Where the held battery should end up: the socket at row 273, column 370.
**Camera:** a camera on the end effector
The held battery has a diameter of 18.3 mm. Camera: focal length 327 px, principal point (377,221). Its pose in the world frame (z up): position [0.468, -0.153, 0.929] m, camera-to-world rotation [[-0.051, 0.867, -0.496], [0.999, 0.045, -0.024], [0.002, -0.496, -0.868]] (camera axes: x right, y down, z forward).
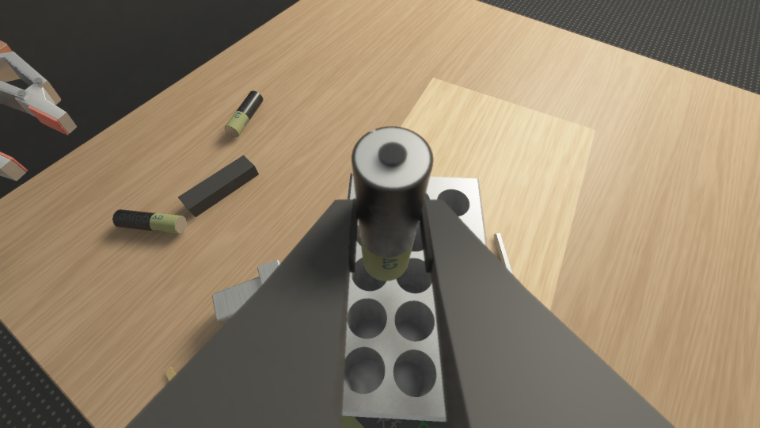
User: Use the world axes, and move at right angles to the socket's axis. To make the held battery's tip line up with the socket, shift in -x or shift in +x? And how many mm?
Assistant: -x, 6.9 mm
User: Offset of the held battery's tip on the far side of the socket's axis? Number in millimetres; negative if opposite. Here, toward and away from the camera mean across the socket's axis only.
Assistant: -7.2
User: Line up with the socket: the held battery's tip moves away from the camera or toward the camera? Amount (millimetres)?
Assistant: away, 7.2 mm
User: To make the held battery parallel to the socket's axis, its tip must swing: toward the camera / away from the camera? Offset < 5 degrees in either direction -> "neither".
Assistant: neither
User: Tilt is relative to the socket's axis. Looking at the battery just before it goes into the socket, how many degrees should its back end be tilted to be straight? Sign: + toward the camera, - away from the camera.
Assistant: -2.8°
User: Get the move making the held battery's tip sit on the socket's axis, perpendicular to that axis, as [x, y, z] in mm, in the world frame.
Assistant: [-6.9, -7.3, 0.0]
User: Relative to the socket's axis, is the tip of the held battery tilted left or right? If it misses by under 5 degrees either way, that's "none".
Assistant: none
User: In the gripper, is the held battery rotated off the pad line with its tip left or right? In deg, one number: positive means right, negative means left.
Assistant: 0.0
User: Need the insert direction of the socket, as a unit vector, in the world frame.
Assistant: [0.00, 0.00, -1.00]
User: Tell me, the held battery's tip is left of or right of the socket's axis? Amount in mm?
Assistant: right, 6.9 mm
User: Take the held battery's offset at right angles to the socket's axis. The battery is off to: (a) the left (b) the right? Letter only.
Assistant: b
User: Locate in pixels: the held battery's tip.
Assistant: (385,259)
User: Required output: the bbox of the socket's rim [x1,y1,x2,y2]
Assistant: [351, 255, 388, 291]
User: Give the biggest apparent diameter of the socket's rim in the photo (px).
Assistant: 37 px
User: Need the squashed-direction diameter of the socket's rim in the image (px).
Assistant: 35 px
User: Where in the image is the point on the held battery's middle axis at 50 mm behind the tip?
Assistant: (390,192)
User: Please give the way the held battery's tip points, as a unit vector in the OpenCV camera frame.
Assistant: [0.00, 0.45, 0.89]
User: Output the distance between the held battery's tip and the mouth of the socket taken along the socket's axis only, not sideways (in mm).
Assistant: 34.5 mm
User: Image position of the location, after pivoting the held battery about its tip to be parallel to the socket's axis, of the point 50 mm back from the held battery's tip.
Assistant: (390,184)
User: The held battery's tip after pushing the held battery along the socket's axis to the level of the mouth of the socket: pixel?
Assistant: (383,287)
